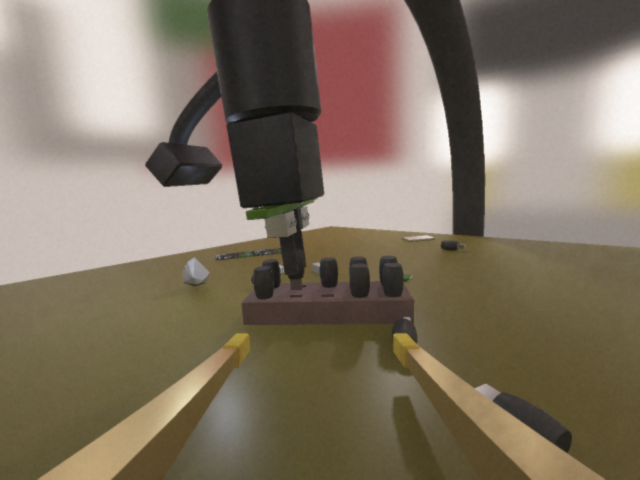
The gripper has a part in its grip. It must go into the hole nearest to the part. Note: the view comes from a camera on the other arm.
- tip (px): (296, 288)
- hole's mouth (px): (300, 286)
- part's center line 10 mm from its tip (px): (295, 277)
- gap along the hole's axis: 0.2 mm
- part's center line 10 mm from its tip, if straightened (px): (295, 277)
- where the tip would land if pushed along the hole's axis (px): (296, 289)
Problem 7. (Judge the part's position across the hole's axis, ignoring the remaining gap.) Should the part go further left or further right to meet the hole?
right
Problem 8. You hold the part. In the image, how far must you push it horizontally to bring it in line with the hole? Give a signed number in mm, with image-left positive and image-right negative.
-3.4 mm
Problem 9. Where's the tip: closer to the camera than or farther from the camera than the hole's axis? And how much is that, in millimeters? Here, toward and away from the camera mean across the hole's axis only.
Can't tell exactly from this view: somewhere between 10.0 mm closer and 2.0 mm farther. I'd look again from closer, or from another side.
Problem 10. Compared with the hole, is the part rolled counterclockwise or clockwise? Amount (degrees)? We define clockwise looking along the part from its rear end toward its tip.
Hard to tell from this view: probably between 8 deg clockwise and 34 deg counterclockwise. I'd look again from closer, or from another side.
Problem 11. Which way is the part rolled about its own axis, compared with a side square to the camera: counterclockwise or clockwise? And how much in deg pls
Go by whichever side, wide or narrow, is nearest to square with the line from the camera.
Unclear from this view: probably between 24 deg clockwise and 18 deg counterclockwise. I'd look again from closer, or from another side.
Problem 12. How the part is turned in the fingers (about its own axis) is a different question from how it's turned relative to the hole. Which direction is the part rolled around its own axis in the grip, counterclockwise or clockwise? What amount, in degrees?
Can't tell exactly from this view: probably between 5 deg clockwise and 37 deg counterclockwise. I'd look again from closer, or from another side.
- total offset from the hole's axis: 7.5 mm
